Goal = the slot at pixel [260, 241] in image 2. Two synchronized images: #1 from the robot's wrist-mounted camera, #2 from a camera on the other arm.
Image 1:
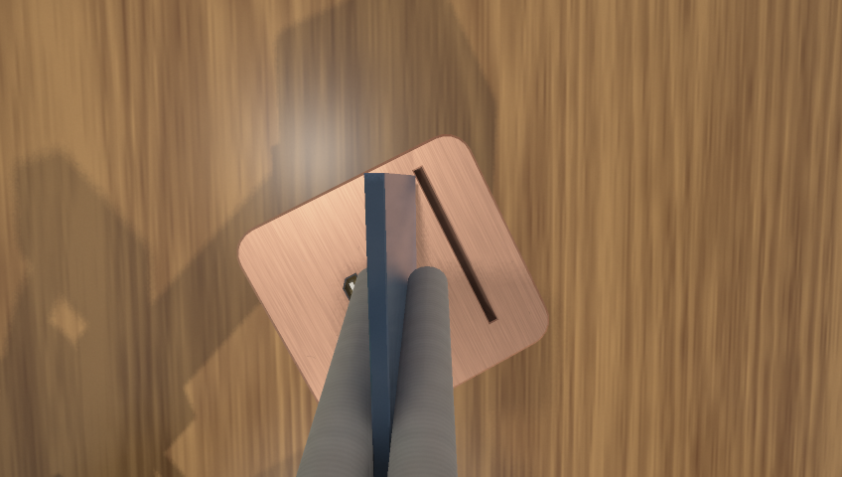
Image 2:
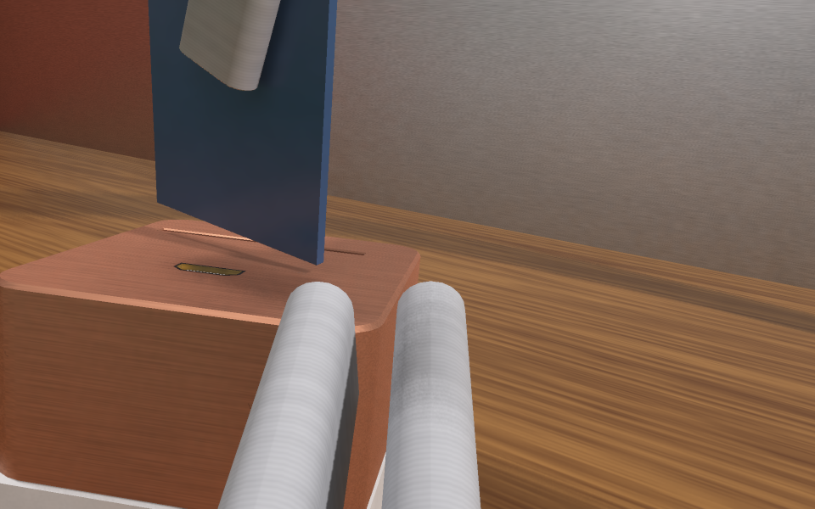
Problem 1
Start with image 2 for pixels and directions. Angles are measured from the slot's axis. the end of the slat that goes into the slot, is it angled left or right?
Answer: right

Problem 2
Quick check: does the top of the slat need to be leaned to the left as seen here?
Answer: No.

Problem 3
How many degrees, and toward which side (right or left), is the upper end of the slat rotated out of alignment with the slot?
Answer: 2° to the left

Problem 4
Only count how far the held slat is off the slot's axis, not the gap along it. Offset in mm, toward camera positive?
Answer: 15.2 mm

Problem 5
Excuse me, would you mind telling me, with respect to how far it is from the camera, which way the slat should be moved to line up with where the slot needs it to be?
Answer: Farther from the camera

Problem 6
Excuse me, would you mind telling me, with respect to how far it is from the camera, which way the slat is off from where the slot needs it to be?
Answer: Too near the camera

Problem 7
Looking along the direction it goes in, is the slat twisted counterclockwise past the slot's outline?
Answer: No.

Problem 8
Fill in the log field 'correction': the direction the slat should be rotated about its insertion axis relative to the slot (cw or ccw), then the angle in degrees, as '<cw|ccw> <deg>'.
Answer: ccw 26

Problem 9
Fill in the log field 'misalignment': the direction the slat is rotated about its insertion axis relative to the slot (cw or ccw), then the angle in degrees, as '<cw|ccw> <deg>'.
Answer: cw 26

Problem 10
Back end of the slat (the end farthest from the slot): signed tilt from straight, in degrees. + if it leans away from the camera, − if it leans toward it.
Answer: -11°

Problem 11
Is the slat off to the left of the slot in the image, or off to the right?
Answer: It's off to the left.

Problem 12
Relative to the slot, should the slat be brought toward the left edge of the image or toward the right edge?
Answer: It should be brought toward the right edge.

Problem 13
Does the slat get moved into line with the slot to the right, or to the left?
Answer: right
